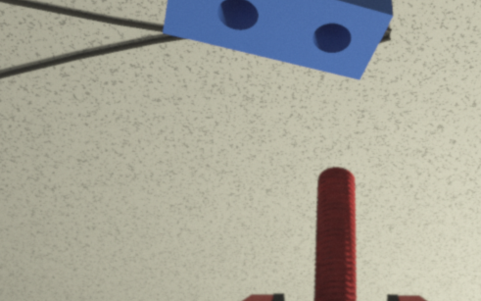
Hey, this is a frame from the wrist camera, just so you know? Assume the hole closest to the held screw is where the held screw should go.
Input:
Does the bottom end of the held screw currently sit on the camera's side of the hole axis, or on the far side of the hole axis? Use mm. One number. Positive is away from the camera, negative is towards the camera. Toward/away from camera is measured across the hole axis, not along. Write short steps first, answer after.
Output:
Leading end at (336, 179), hole at (332, 38)
Gap along the axis ≈ 41.2 mm
Pushed straight in, it lands at (332, 35)
Its miss has a component of 2.7 px towards the camera
Scale that way ≈ 3.27 px/mm
Offset = 2.7 / 3.27 = 0.8 mm
Answer: -0.8

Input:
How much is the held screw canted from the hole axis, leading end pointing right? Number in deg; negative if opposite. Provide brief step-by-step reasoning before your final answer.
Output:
Leading end at (336, 179)
20 mm back along its center line: (335, 254)
If it were straight, that would be at (338, 264)
The difference has a component of 2.6 px left
At about 5.23 px/mm, that's 2.6 / 5.23 = 0.5 mm
Its back end leans asin(0.5 / 20) = 1° that way, so its leading end points right
Answer: 1

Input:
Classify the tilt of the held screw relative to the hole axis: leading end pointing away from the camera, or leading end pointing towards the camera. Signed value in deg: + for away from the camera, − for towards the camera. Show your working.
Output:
If it were straight, the held screw would be seen about 55° from end-on
It's seen about 45° from end-on
Its back end leans 55 - 45 = 10° towards the camera, so its leading end points away from the camera
Answer: 10
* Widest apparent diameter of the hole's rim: 39 px
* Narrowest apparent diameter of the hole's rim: 30 px
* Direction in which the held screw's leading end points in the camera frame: [-0.01, -0.80, 0.61]
